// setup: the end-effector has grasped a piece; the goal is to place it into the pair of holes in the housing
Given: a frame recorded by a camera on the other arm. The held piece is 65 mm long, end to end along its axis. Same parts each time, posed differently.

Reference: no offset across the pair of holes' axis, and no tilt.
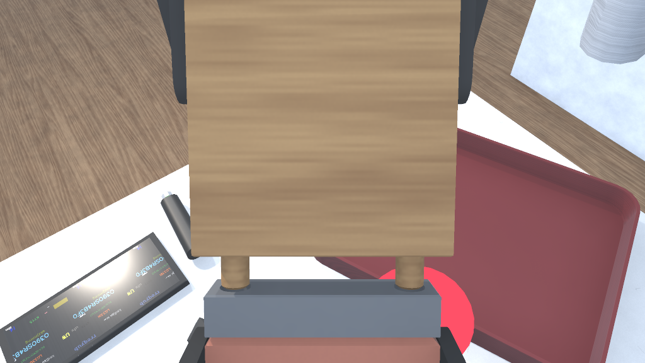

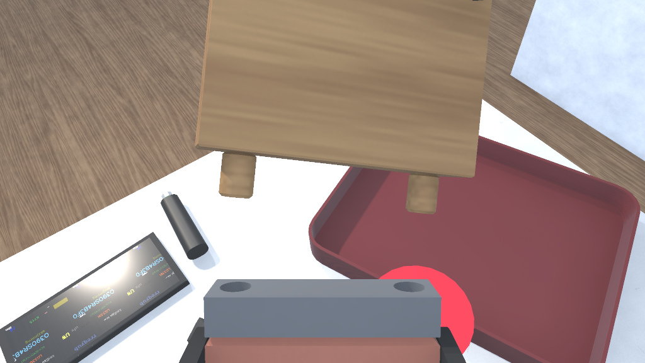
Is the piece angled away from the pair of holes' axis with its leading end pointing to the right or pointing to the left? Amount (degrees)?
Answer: Left, 6°

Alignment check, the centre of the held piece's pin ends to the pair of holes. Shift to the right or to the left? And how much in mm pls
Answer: Left, 2.5 mm

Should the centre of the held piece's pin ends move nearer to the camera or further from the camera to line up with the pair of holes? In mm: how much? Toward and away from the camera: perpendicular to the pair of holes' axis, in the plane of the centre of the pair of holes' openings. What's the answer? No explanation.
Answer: Further, 10.3 mm

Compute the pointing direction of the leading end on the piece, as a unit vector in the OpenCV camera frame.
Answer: [-0.10, 1.00, 0.00]

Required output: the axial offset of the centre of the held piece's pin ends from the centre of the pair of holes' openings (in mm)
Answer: 20.7 mm

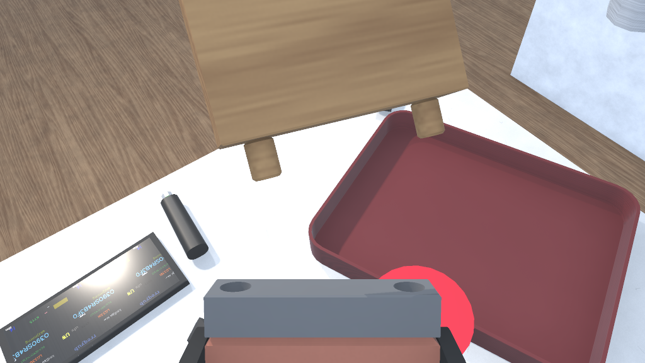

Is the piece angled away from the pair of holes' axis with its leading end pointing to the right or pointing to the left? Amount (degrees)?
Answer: Right, 14°

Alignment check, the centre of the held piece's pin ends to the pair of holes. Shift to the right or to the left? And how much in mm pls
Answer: Left, 7.1 mm

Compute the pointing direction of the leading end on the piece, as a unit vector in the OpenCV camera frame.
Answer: [0.24, 0.97, 0.08]

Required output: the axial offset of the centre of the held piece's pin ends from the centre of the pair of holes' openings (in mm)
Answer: 30.3 mm

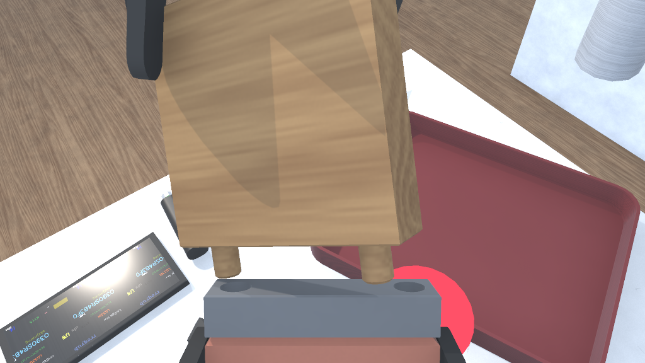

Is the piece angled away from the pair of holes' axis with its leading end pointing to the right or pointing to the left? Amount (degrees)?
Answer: Right, 7°

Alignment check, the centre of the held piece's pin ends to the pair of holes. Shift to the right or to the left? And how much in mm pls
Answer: Right, 6.0 mm

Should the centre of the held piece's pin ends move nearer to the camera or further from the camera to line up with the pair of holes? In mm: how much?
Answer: Further, 2.9 mm

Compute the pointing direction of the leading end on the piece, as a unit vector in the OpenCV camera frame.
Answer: [0.13, 0.99, 0.06]

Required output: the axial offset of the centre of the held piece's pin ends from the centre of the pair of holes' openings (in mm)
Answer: 3.1 mm

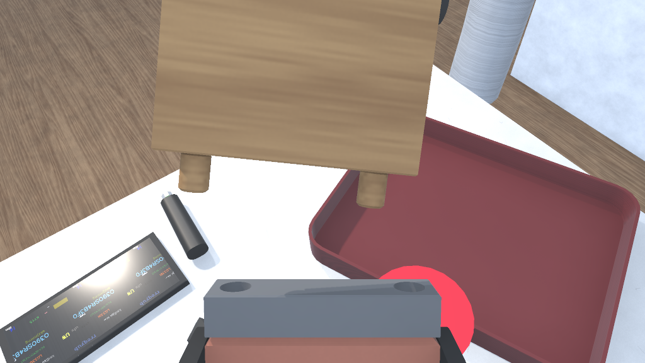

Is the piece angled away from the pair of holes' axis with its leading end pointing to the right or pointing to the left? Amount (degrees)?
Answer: Left, 6°

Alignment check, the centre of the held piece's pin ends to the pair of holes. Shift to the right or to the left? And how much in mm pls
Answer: Right, 8.7 mm

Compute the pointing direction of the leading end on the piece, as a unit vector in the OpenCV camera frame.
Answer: [-0.11, 0.99, 0.11]

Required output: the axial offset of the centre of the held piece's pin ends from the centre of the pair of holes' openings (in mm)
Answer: 20.6 mm

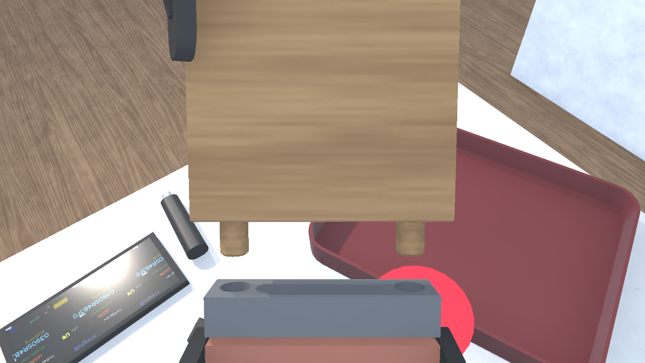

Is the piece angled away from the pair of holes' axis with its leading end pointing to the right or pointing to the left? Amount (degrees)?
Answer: 0°

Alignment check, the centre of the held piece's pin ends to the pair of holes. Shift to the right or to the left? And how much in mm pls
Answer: Right, 0.1 mm

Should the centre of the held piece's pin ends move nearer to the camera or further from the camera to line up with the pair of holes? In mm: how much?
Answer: Further, 0.2 mm

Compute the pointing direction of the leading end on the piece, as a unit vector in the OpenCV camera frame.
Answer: [0.00, 1.00, 0.10]

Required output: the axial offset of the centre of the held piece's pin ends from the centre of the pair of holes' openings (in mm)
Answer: 7.8 mm

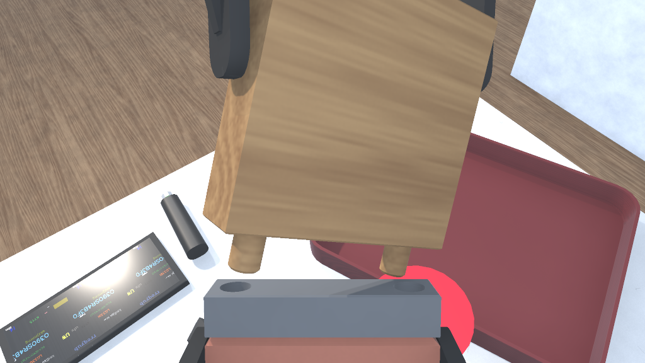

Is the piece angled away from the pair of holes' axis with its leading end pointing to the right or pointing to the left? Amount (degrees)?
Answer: Left, 12°

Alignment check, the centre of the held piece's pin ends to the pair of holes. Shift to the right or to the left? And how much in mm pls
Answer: Left, 0.7 mm

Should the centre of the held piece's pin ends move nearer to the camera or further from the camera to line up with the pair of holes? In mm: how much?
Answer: Further, 2.9 mm

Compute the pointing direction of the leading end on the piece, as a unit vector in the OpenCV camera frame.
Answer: [-0.21, 0.97, 0.09]

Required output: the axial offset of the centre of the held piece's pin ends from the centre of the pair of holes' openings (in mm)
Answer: 4.5 mm

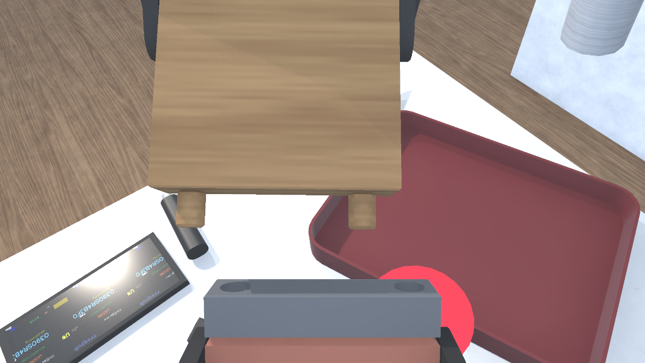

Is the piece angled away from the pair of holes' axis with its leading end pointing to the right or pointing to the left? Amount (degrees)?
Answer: Left, 1°

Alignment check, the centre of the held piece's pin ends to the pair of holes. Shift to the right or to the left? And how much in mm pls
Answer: Right, 10.7 mm

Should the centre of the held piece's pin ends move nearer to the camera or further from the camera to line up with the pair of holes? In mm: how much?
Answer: Nearer, 2.9 mm

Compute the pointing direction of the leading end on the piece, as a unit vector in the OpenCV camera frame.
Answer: [-0.01, 0.99, -0.14]

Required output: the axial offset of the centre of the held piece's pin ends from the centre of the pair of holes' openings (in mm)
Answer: 13.3 mm
